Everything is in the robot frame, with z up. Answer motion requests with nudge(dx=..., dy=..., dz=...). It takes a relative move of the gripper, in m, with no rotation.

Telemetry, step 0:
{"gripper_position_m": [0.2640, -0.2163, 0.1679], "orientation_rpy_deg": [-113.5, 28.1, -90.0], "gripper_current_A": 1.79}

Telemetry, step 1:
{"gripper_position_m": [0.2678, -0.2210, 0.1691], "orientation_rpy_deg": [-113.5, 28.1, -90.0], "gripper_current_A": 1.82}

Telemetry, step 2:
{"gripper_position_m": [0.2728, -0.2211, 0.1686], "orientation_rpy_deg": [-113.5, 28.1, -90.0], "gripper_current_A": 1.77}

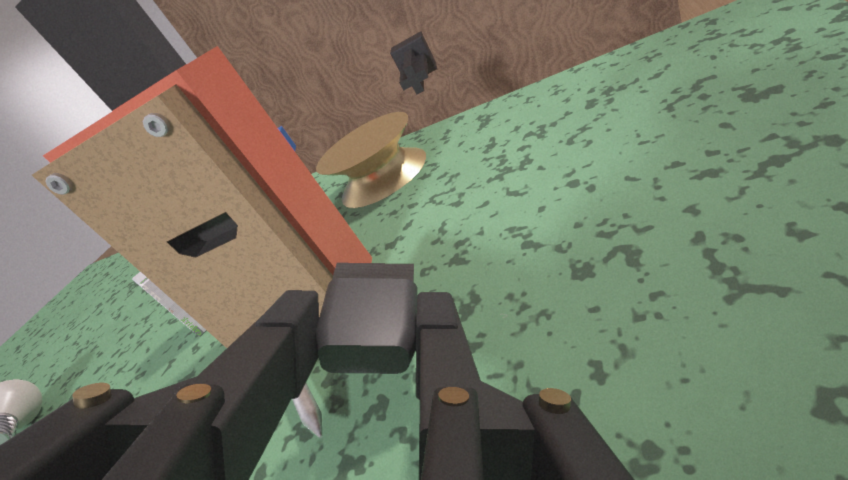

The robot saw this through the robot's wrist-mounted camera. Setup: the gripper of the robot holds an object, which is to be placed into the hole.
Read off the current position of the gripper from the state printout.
[0.2728, -0.2211, 0.1686]

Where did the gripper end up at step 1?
[0.2678, -0.2210, 0.1691]
